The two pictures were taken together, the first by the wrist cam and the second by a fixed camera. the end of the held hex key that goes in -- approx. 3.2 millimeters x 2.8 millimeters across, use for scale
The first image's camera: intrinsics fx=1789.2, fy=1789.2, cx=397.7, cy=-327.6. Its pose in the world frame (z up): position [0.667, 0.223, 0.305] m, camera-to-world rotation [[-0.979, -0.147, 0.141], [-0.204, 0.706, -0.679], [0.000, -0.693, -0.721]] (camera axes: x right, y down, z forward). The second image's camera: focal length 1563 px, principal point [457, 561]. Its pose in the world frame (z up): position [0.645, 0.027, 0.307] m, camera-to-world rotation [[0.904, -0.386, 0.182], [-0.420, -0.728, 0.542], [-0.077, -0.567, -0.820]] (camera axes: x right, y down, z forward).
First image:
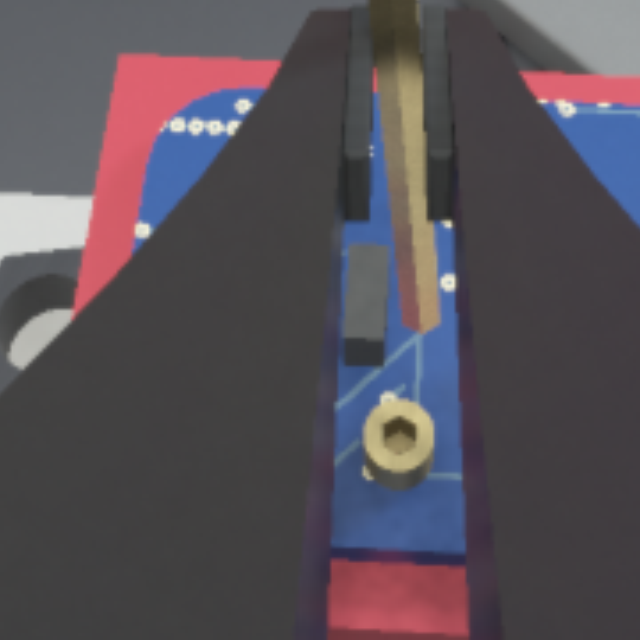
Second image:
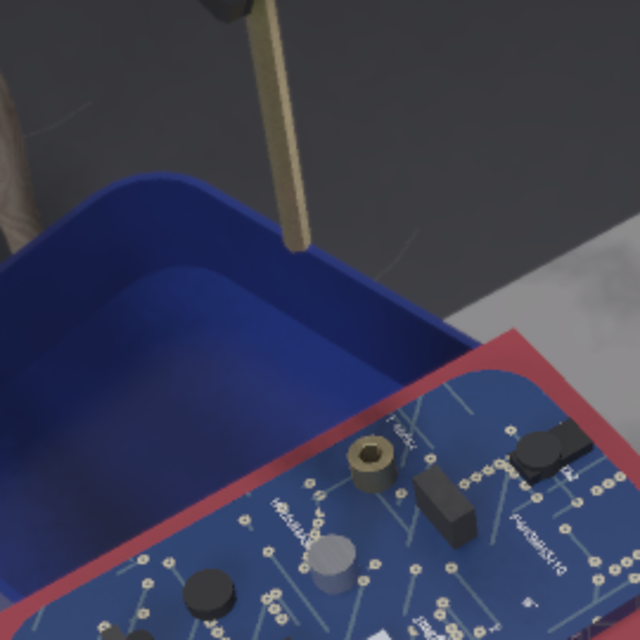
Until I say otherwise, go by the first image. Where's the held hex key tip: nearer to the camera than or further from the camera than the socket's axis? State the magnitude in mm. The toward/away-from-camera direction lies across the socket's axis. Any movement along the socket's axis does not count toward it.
nearer, 5 mm

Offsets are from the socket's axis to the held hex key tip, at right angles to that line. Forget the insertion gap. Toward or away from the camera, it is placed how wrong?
Too much toward the camera
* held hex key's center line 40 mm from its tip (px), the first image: [395, 19]
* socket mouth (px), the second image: [370, 453]
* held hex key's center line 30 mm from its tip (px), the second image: [263, 29]

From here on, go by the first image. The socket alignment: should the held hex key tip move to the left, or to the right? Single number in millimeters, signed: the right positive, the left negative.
-2
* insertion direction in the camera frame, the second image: [0.08, 0.57, 0.82]
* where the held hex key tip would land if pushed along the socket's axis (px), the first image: [417, 493]
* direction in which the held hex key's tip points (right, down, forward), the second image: [0.04, 0.59, 0.80]
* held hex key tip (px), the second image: [297, 244]

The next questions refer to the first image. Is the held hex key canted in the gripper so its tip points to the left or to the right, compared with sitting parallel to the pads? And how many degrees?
right, 3 deg
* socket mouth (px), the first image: [399, 434]
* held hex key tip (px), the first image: [421, 314]
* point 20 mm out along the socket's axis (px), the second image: [351, 356]

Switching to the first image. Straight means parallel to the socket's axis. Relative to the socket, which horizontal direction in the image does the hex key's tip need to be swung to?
Left

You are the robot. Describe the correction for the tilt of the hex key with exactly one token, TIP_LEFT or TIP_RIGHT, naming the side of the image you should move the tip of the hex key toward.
TIP_LEFT
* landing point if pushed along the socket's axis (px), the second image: [340, 437]

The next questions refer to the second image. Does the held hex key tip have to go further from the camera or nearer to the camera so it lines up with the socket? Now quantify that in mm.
nearer, 4 mm
